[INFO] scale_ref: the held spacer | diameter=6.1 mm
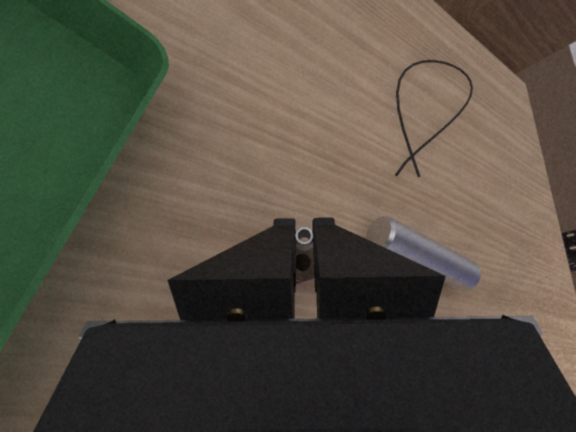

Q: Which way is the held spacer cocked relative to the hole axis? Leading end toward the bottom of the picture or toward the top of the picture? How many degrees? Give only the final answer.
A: 0°

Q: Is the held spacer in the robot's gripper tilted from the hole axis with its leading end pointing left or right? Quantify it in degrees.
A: right, 9°

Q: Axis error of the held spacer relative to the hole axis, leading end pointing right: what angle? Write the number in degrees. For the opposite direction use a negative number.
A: 9

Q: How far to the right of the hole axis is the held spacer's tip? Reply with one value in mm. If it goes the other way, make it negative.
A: 0

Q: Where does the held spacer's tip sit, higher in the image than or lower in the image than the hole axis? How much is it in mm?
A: higher, 7 mm

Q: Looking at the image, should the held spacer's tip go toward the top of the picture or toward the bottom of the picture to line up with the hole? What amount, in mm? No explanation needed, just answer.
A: down, 7 mm

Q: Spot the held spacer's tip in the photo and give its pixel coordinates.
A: (304, 243)

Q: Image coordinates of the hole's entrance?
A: (302, 262)

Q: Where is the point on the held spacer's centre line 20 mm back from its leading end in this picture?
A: (304, 236)

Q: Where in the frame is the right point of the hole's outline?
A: (311, 262)

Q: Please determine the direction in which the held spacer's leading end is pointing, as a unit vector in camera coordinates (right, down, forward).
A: [0.03, 0.18, 0.98]

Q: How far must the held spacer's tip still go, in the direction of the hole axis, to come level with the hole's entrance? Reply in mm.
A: Hard to tell from nearly end-on: roughly 3 to 20 mm. A side view would settle it.

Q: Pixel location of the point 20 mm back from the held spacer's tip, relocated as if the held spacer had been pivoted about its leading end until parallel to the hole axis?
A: (313, 236)

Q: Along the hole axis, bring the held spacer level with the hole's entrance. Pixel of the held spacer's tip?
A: (301, 245)

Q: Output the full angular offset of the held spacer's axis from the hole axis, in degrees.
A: 9°
